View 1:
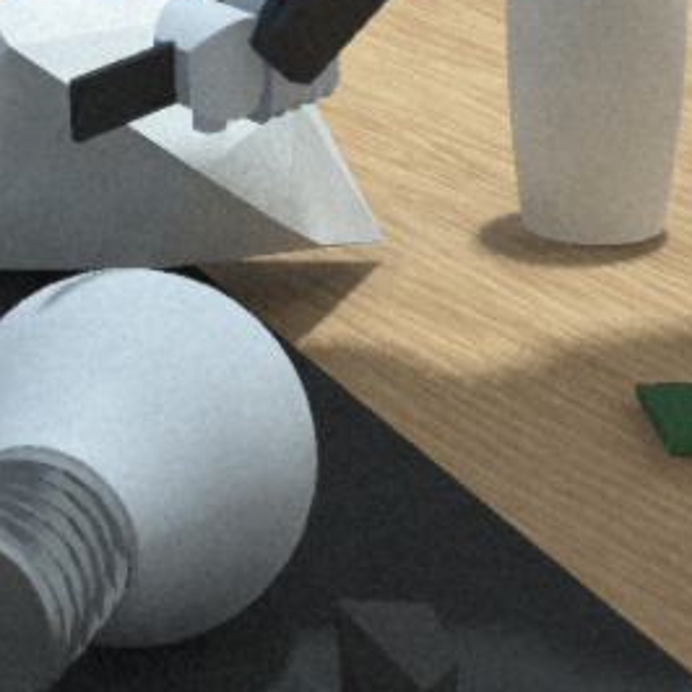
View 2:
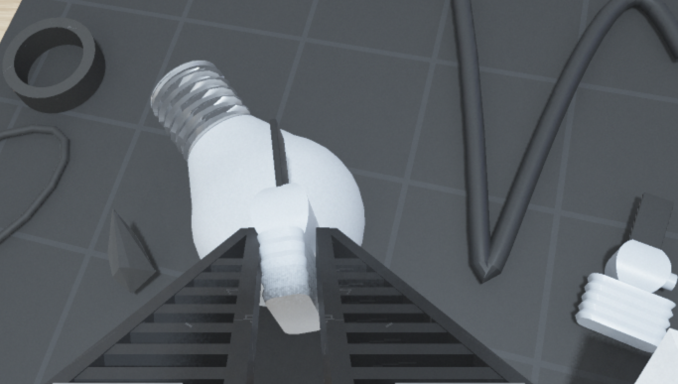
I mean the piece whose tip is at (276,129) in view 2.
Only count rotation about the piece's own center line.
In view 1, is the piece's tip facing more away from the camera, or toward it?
Toward
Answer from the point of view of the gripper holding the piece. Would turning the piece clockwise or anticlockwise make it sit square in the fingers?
Clockwise
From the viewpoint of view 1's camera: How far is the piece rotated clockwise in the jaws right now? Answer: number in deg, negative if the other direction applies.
+12
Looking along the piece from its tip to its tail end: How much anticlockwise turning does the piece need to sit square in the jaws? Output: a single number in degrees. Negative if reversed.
+12
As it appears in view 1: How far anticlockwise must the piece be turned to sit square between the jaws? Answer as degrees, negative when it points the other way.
+12
